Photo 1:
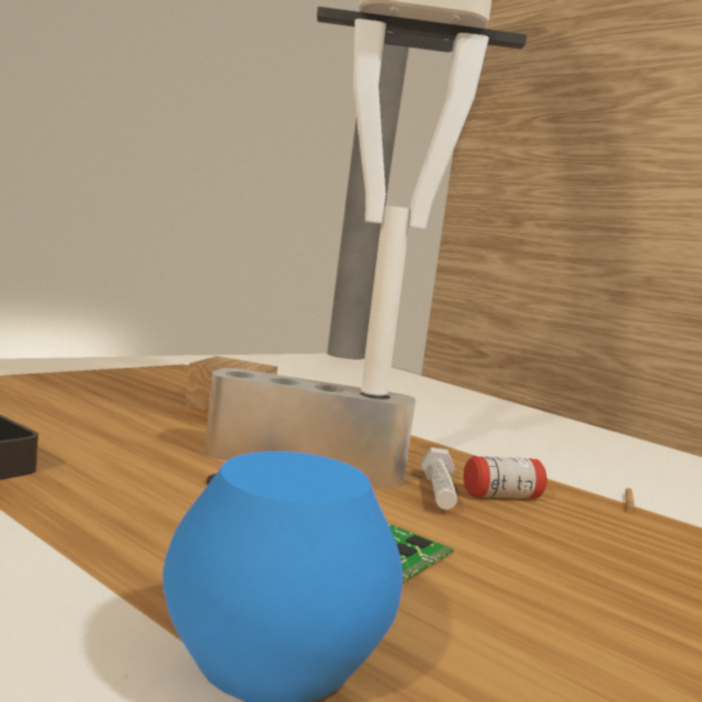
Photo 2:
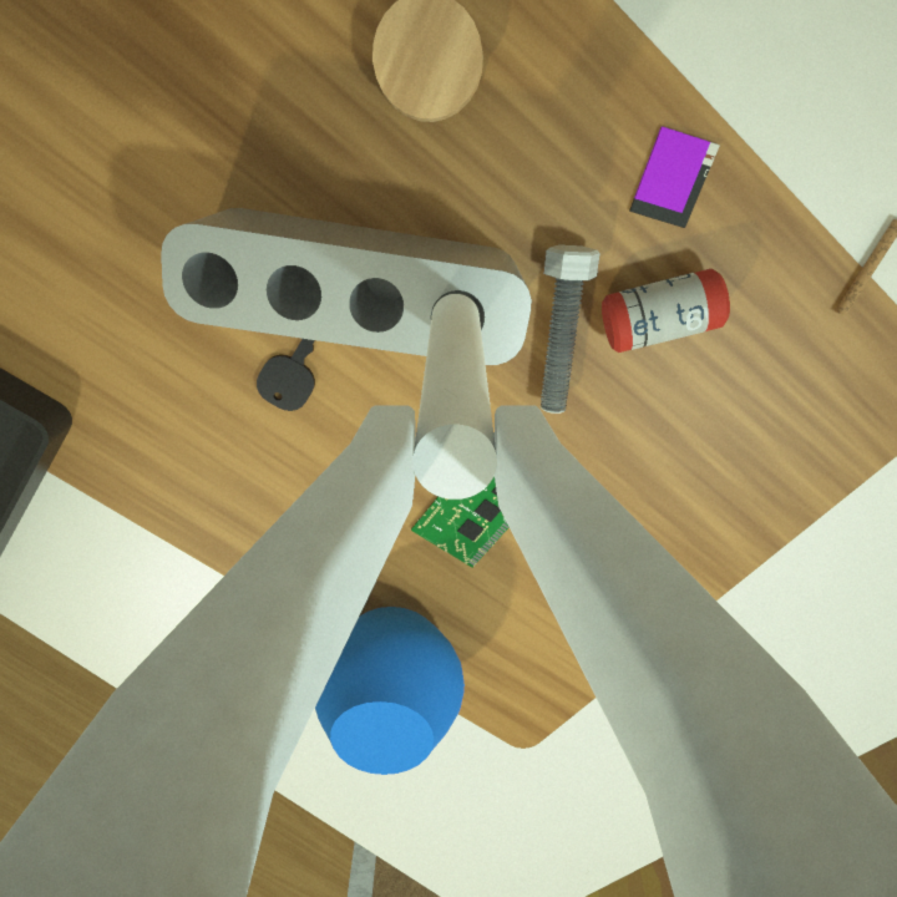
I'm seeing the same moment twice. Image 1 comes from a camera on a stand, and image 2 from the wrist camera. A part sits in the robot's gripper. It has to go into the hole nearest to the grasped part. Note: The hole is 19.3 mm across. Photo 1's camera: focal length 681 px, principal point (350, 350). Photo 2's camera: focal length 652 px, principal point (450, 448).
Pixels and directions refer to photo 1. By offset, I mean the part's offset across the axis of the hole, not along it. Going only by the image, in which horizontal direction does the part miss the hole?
Leftward

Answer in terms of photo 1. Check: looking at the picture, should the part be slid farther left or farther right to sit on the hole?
Farther right
